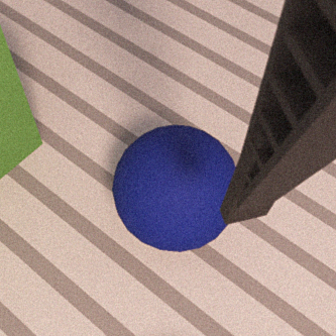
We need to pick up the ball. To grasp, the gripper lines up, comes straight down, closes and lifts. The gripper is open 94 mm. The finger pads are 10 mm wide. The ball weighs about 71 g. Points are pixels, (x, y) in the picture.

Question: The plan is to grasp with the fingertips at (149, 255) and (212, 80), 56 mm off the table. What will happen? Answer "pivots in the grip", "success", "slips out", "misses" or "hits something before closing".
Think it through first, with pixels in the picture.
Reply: Way in: clear.
The fingers overlap it by 5 mm from their tips.
They meet a corner or a slope.
That's too steep for friction to hold.
Answer: slips out
